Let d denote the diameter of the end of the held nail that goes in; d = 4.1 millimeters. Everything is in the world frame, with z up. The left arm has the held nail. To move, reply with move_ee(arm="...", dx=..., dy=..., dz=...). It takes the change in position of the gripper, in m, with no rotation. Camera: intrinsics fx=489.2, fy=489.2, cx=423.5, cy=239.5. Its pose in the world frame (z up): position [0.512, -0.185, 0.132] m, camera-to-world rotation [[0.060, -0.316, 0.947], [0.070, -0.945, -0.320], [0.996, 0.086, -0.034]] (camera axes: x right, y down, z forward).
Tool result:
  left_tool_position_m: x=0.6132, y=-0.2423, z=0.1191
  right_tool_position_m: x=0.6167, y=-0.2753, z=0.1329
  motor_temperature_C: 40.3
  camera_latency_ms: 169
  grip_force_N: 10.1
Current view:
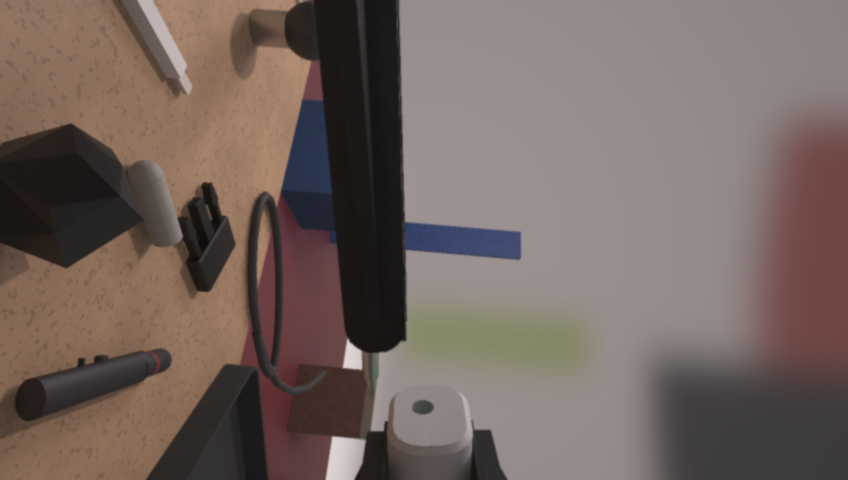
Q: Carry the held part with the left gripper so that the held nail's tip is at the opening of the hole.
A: move_ee(arm="left", dx=0.0015, dy=-0.0032, dz=0.0127)
